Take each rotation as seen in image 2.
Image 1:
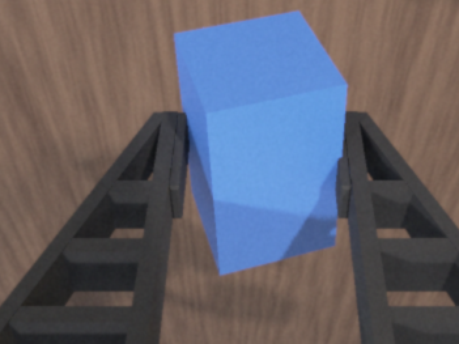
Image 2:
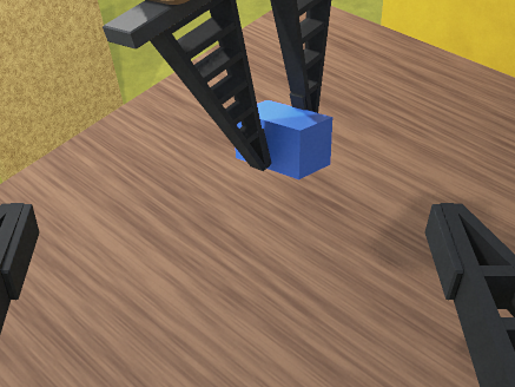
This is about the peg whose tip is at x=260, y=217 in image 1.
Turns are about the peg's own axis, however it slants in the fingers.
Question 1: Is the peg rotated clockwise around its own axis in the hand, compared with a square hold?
yes
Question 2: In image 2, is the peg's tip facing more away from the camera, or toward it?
toward
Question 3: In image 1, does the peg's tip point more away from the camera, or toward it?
away
